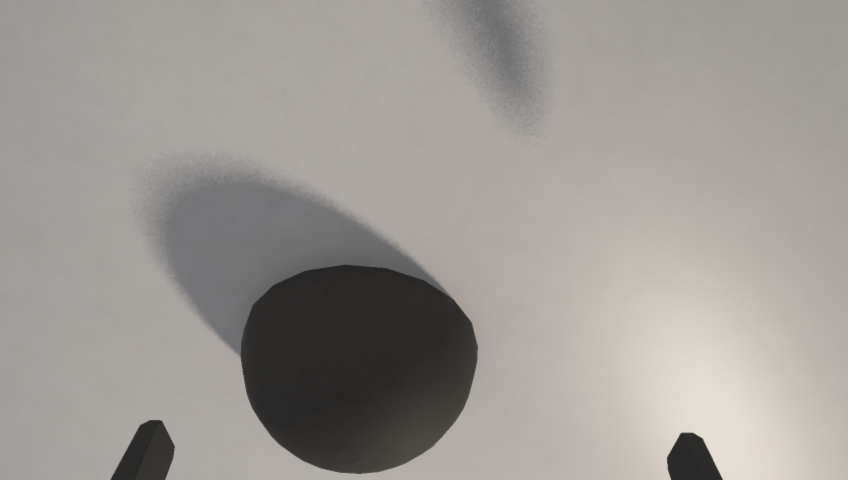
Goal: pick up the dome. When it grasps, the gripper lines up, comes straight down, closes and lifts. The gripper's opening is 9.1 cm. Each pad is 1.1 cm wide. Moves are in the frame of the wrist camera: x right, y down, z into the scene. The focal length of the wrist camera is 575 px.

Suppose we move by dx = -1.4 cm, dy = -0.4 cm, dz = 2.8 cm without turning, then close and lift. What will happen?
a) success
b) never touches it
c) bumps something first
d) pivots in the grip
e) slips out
a

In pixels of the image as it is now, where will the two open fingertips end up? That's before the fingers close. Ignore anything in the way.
(162, 375) and (560, 384)

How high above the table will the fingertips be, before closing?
0.9 cm
